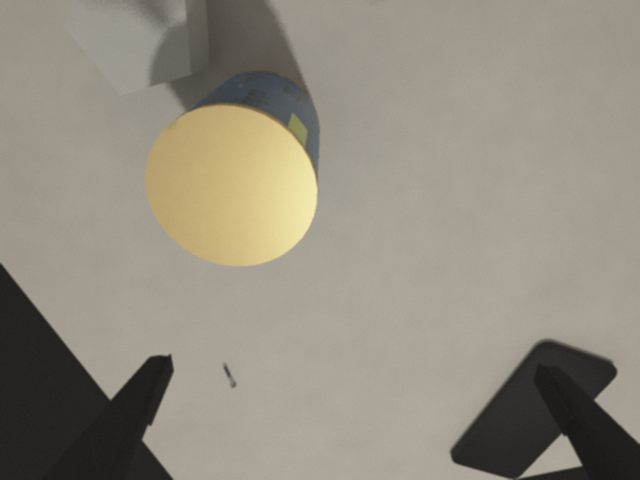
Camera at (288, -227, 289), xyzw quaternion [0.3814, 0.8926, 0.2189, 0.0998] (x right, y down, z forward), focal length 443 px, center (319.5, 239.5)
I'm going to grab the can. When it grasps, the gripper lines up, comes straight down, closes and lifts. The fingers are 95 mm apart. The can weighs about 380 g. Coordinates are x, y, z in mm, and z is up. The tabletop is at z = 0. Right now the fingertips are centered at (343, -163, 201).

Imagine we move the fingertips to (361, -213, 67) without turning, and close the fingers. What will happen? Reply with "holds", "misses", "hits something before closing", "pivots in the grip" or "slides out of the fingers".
holds

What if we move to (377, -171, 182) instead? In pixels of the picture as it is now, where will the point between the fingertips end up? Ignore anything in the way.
(258, 368)

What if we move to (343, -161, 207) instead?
(362, 389)

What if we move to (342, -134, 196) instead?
(427, 403)

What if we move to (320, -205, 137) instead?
(306, 130)

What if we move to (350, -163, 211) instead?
(337, 408)
